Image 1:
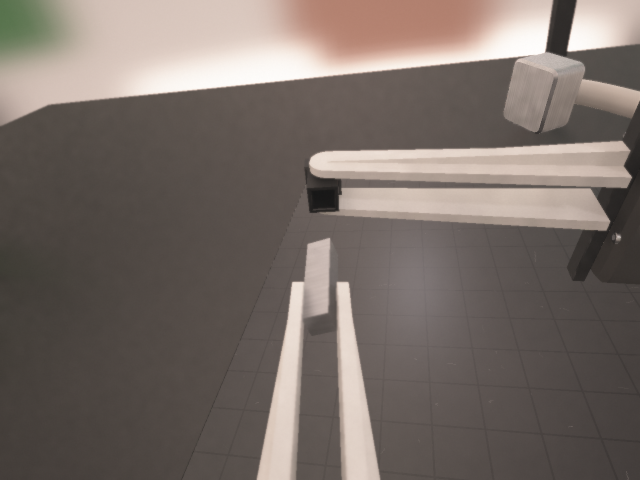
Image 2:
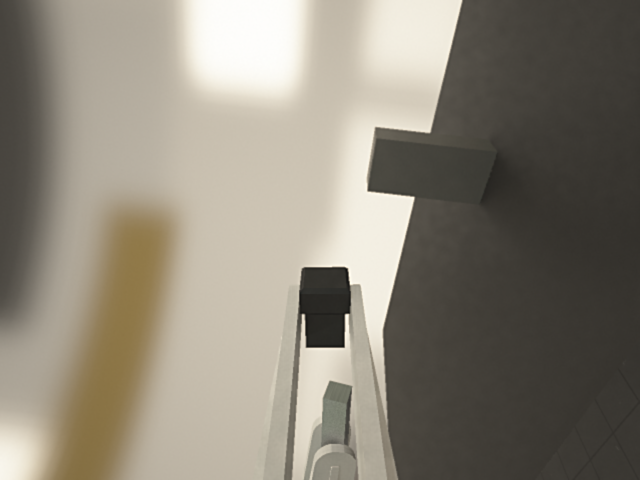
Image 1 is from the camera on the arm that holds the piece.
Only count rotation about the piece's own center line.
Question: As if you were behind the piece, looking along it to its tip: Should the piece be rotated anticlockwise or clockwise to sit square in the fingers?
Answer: Clockwise

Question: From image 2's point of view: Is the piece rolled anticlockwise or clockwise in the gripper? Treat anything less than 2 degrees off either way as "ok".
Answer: Clockwise

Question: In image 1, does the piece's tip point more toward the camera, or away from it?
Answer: Away

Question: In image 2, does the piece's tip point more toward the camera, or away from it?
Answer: Toward

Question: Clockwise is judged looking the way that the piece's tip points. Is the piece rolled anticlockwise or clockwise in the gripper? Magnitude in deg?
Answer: 21 degrees anticlockwise

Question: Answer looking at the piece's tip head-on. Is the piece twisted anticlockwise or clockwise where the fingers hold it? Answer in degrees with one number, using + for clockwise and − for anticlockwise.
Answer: 21
